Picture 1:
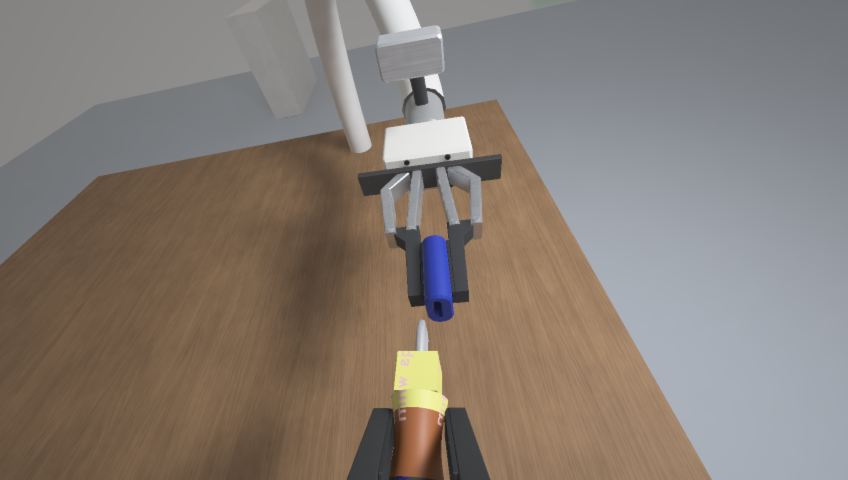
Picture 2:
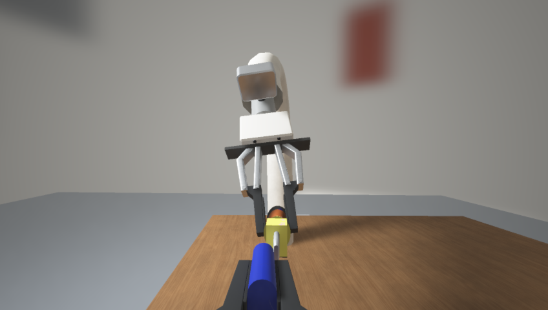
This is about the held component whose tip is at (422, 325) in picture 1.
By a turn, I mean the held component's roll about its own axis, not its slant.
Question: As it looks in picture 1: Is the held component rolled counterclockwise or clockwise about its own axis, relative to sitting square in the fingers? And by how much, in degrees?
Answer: Counterclockwise, 6°
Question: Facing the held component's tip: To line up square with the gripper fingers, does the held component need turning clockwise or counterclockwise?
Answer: Counterclockwise
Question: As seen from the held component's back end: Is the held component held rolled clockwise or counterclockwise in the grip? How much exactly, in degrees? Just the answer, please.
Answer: Counterclockwise, 6°
